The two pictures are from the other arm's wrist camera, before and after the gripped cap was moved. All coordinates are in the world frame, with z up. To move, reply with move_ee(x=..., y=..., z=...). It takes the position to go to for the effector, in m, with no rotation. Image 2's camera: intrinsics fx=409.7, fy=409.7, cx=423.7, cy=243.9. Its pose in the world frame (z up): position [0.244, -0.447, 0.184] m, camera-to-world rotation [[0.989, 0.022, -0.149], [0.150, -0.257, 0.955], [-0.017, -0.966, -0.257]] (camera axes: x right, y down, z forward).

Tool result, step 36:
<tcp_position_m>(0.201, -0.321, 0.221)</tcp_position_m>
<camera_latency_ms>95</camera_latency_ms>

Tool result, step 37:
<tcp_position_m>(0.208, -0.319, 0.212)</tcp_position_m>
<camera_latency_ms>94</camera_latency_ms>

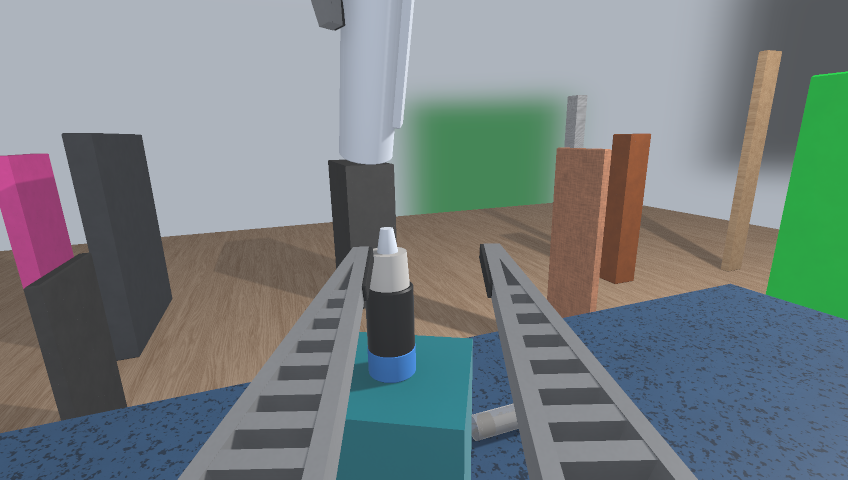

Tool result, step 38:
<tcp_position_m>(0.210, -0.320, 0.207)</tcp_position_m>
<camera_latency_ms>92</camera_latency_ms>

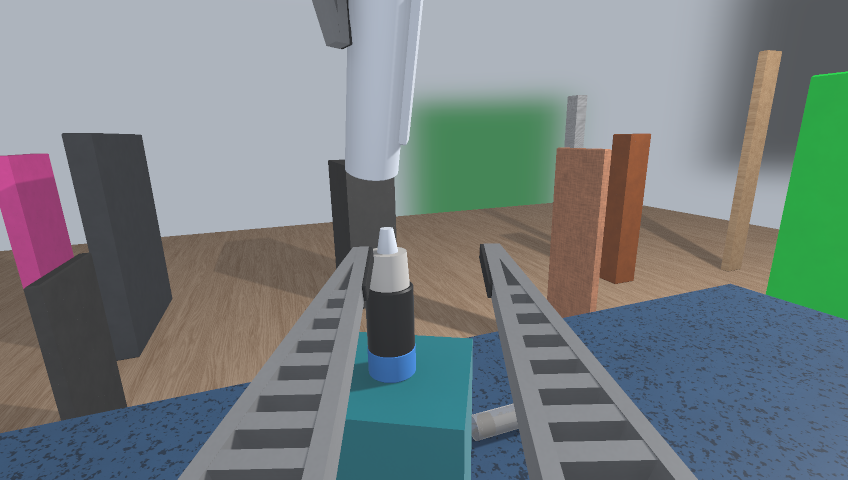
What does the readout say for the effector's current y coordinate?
-0.320 m

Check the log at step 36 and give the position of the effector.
(0.201, -0.321, 0.221)

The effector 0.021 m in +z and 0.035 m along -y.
move_ee(x=0.210, y=-0.355, z=0.228)
